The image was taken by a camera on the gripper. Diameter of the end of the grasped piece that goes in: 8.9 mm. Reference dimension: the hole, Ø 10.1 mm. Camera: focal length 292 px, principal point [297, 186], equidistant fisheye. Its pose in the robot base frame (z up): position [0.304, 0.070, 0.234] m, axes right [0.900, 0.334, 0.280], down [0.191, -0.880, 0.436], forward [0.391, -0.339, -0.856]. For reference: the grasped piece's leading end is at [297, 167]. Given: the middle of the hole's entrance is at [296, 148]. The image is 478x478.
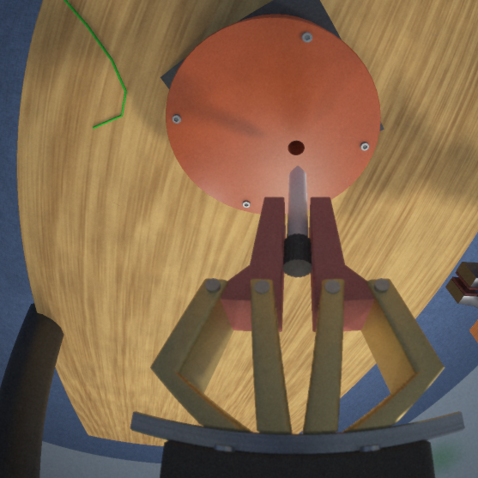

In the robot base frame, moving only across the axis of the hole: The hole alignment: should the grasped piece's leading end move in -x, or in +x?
-x
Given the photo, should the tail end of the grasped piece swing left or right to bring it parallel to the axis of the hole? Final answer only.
Right
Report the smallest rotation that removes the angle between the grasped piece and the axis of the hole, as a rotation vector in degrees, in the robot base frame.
[-2, 2, 0]
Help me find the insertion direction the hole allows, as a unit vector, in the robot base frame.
[0.18, 0.22, -0.96]
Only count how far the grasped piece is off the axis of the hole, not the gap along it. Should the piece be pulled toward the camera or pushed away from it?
pulled
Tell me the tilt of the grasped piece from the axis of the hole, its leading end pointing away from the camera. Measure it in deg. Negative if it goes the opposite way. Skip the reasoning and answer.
-1
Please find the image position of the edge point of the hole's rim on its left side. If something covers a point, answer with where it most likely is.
[287, 148]
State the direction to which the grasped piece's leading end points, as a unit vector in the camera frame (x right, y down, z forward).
[0.00, -0.60, 0.80]
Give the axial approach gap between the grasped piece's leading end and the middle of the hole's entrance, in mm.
19.2 mm
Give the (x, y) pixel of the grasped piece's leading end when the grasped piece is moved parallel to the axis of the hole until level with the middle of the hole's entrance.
[296, 150]
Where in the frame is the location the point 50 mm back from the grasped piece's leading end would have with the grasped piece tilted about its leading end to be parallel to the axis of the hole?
[302, 231]
